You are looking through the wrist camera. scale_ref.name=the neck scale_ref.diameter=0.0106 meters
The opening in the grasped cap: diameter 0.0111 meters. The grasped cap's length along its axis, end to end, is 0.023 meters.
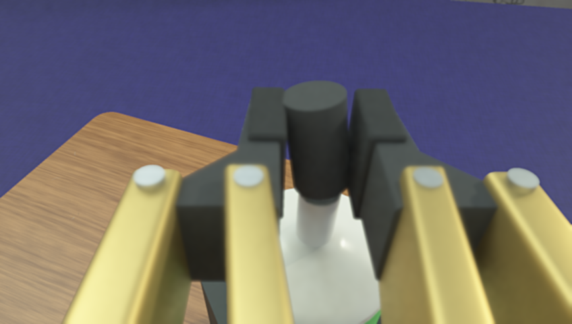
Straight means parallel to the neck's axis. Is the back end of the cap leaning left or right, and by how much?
Left, 9.8°
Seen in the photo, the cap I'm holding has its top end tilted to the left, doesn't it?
Yes
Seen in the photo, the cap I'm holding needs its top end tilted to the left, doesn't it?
No
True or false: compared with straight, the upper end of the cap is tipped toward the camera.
False
